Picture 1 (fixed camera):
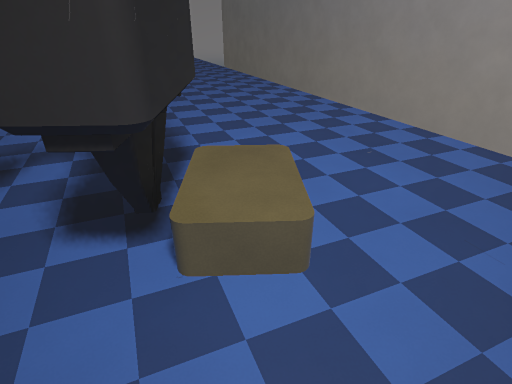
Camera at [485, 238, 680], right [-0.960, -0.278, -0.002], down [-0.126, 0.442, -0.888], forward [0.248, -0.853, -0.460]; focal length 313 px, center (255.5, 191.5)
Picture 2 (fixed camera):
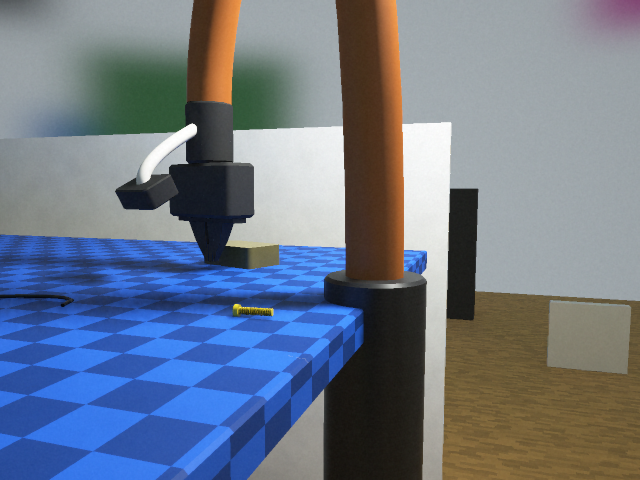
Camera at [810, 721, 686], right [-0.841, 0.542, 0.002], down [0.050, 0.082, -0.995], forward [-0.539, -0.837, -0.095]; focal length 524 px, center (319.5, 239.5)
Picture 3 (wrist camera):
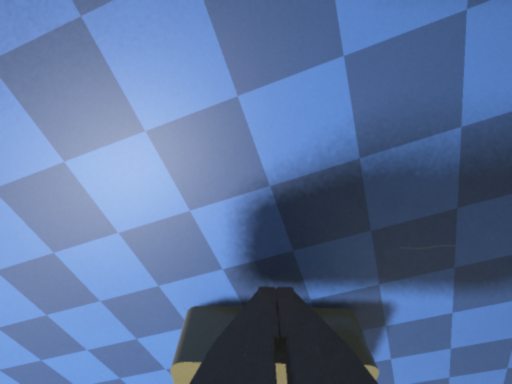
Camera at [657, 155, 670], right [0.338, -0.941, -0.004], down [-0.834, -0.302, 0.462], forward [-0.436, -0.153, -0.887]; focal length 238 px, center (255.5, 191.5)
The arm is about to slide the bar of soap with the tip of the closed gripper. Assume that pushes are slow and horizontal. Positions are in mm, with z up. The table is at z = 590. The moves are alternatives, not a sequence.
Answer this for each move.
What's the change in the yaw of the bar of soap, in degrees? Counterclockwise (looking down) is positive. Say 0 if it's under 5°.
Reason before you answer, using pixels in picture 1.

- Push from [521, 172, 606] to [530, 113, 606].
Center of mass: [242, 196]
Path: [205, 292] to [238, 201]
The line of the push goes through the center of mass.
That leaves almost no lever to turn it.
Answer: 0

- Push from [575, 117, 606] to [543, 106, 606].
Center of mass: [242, 196]
Path: [152, 193] to [218, 192]
The line of the push goes through the center of mass.
That leaves almost no lever to turn it.
Answer: 0

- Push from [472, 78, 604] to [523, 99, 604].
Center of mass: [242, 196]
Path: [361, 188] to [260, 194]
Looking along the push, its line passes 1 mm left of the center of mass.
That leaves almost no lever to turn it.
Answer: 0

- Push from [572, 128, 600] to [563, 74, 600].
Center of mass: [242, 196]
Path: [147, 216] to [208, 174]
Looking along the push, its line passes 36 mm left of the center of mass.
Pushing on the left turns it clockwise.
Answer: -14
